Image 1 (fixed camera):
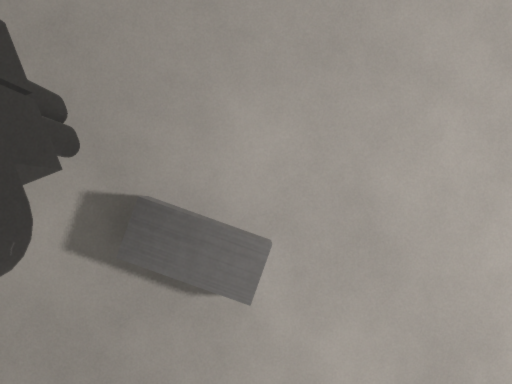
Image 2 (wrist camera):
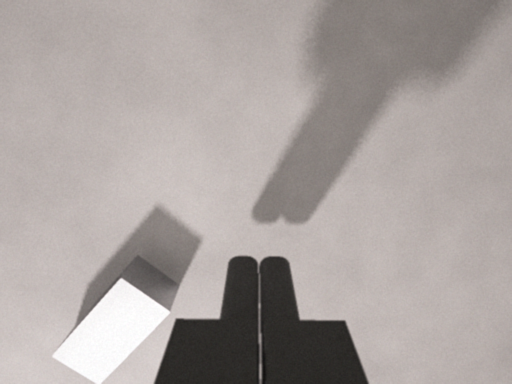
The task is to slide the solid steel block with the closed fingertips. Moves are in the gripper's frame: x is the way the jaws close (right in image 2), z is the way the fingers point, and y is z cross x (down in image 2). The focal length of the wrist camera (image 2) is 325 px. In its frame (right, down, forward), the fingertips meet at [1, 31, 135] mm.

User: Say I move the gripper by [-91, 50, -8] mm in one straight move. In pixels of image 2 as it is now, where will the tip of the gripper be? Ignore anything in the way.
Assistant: [49, 373]

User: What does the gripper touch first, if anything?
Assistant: The solid steel block
